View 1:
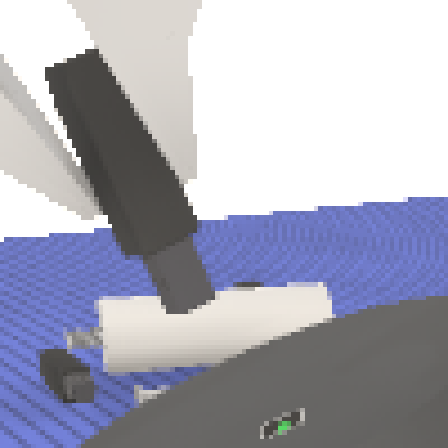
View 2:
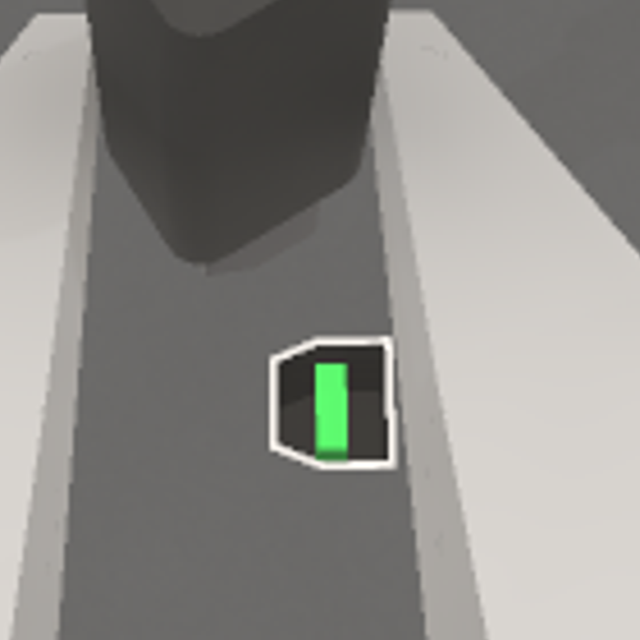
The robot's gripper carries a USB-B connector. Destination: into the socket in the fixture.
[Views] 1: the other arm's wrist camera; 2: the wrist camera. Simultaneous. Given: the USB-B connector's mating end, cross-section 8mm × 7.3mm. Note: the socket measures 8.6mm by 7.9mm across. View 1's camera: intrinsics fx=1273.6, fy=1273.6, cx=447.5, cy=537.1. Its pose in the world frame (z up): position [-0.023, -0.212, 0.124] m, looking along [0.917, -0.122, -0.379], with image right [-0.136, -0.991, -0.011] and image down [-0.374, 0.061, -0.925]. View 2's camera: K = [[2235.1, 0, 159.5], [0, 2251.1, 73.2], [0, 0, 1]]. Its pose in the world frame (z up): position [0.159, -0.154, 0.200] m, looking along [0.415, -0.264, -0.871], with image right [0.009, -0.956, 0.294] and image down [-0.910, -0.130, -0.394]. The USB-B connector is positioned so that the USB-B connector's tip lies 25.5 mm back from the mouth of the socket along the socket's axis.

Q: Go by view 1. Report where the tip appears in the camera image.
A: (190, 305)
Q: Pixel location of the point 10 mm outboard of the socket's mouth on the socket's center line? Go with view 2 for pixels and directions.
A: (332, 360)
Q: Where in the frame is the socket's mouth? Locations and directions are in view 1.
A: (281, 424)
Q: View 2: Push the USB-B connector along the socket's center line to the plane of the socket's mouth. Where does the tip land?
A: (243, 336)
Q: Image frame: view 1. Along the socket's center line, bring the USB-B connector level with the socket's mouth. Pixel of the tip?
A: (250, 429)
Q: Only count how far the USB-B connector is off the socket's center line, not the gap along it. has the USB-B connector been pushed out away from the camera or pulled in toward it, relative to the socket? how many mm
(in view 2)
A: pushed out away from the camera, 5.1 mm
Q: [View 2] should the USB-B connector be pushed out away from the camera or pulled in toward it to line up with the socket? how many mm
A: pulled in toward the camera, 5.1 mm
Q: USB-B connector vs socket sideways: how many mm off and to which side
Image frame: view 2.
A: 6.2 mm, left
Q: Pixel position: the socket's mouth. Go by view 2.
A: (331, 402)
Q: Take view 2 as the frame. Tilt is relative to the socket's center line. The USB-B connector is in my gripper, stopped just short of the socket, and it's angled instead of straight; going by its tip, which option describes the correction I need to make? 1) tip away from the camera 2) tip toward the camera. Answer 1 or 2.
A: 2
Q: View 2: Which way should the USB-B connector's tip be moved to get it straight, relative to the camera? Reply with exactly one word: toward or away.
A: toward
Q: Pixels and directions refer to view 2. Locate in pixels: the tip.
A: (232, 210)
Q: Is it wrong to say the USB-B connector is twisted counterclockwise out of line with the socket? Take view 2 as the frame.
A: No
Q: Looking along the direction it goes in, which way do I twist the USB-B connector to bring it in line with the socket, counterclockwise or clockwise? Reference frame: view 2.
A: Twist it 32° clockwise.
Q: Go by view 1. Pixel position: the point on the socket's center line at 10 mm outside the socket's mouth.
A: (258, 376)
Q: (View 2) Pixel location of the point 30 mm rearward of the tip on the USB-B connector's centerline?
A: (235, 31)
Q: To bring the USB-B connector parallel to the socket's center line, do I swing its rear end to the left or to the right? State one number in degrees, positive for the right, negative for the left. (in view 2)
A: -2
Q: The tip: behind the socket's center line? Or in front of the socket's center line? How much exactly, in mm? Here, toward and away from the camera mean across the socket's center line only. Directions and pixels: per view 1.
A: Behind, 5.7 mm
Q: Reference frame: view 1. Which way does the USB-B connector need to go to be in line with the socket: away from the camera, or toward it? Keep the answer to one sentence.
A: It needs to go toward the camera.
